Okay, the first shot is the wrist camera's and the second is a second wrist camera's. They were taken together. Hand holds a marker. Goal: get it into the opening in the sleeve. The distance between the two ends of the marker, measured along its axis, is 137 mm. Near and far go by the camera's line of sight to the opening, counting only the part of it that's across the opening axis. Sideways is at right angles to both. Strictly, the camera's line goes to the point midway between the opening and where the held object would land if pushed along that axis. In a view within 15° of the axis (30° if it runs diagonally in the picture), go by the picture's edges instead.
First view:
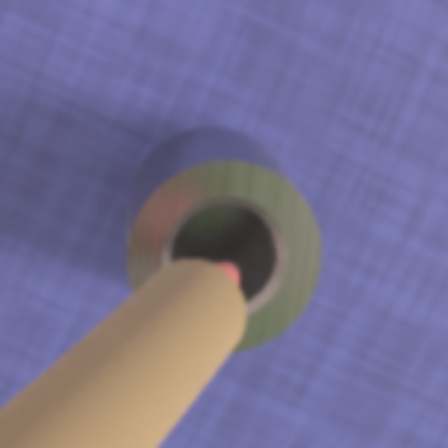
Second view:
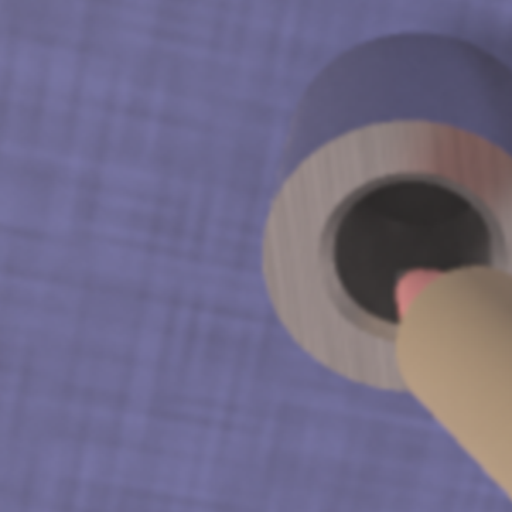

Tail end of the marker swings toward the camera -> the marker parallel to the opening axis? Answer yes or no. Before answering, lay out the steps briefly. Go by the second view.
Leading end at (402, 276)
30 mm back along its center line: (487, 355)
If it were straight, that would be at (394, 385)
The difference has a component of 28.6 px toward the camera
At about 9.01 px/mm, that's 28.6 / 9.01 = 3.2 mm
Its tail end leans asin(3.2 / 30) = 6° that way, so its leading end points away from the camera
So: no

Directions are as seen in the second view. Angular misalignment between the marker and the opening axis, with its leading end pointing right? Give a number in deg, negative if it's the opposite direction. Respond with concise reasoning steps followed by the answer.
Leading end at (402, 276)
30 mm back along its center line: (487, 355)
If it were straight, that would be at (394, 385)
The difference has a component of 91.1 px right
At about 10.1 px/mm, that's 91.1 / 10.1 = 9.0 mm
Its tail end leans asin(9.0 / 30) = 17° that way, so its leading end points left
So: -17

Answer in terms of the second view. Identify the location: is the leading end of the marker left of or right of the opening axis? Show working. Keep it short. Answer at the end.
Leading end at (402, 276), opening at (413, 259)
Gap along the axis ≈ 5.0 mm
Pushed straight in, it lands at (403, 260)
Its miss has a component of 10.2 px left
Scale that way ≈ 8.87 px/mm
Offset = 10.2 / 8.87 = 1.1 mm
So: left
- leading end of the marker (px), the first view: (234, 267)
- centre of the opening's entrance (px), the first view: (224, 258)
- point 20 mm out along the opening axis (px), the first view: (234, 291)
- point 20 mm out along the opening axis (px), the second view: (409, 326)
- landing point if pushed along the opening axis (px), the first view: (231, 259)

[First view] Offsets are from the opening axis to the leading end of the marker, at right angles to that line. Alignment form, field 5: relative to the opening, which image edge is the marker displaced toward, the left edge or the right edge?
Right edge

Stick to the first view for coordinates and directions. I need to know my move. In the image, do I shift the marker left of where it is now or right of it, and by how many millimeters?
Left of it, 1.1 mm
